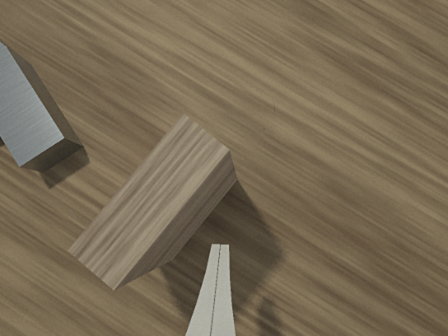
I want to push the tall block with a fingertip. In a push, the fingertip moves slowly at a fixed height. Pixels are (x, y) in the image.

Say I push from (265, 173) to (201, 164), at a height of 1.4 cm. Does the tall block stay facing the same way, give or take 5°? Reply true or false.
false
